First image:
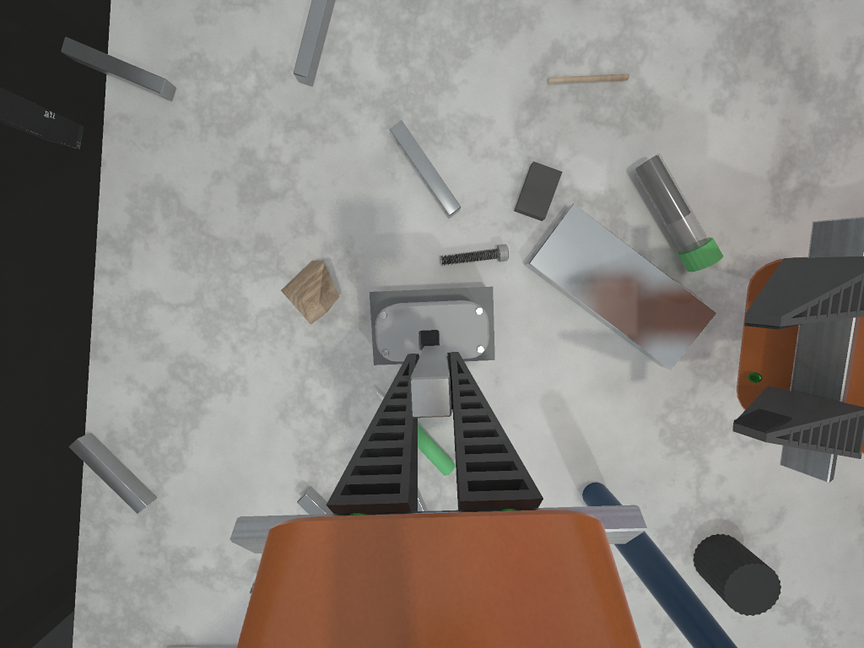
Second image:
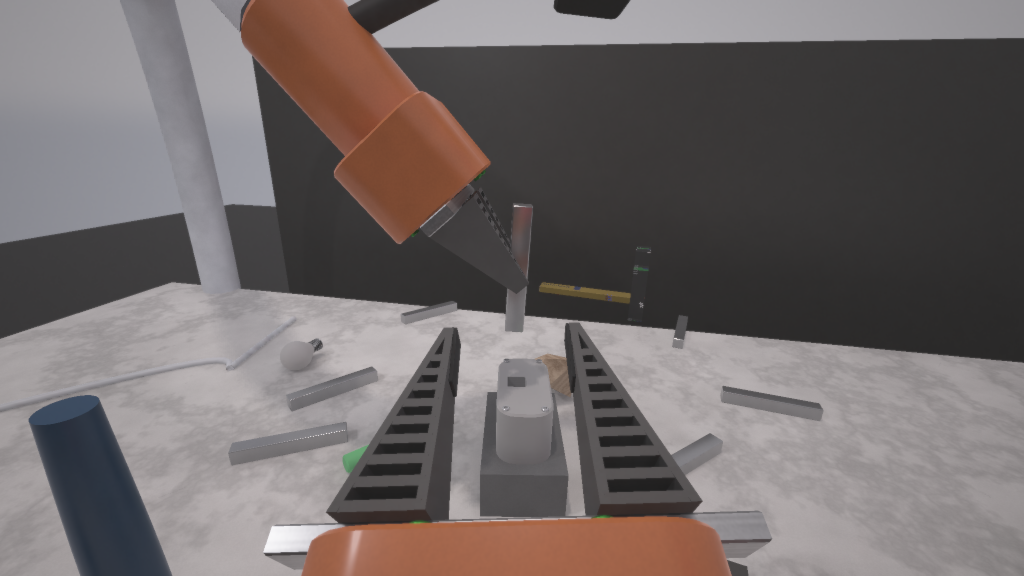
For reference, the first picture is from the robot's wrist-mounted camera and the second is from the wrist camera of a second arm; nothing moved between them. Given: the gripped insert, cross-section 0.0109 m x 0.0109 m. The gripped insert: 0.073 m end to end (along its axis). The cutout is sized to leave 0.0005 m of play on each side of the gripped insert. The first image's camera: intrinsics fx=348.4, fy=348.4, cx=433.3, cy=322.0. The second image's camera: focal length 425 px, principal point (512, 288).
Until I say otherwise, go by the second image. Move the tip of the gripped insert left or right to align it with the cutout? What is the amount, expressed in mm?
right, 2.6 mm
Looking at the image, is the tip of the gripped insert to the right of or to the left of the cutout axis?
left
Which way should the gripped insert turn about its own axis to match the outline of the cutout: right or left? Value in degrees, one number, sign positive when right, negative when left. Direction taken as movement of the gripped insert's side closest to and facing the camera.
0
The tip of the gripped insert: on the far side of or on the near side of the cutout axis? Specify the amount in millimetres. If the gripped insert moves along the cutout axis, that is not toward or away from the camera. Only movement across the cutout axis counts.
near side, 3.6 mm
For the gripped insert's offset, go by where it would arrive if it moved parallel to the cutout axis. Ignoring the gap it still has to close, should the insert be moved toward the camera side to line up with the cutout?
No
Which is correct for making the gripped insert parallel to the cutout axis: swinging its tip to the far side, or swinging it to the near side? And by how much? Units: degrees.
far side, 1°
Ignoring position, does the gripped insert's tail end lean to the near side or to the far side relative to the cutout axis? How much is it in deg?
far side, 1°
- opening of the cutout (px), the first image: (429, 340)
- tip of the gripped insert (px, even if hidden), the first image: (435, 357)
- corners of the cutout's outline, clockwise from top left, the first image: (418, 330), (438, 329), (439, 349), (419, 350)
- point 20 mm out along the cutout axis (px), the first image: (428, 345)
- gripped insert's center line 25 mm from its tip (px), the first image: (434, 366)
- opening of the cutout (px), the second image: (516, 381)
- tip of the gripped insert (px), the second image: (513, 328)
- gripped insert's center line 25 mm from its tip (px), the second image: (516, 288)
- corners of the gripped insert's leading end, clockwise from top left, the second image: (505, 324), (521, 325), (522, 332), (505, 331)
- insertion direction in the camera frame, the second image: [-0.02, 0.94, 0.33]
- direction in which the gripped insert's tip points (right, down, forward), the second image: [-0.07, 0.95, 0.31]
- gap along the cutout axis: 38.5 mm
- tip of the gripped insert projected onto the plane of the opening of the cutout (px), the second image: (512, 384)
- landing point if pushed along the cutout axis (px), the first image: (435, 344)
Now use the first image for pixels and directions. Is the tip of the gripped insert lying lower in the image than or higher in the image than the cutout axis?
lower
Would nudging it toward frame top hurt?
No
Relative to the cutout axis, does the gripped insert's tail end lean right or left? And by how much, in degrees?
left, 1°
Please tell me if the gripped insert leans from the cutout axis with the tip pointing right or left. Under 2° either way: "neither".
neither
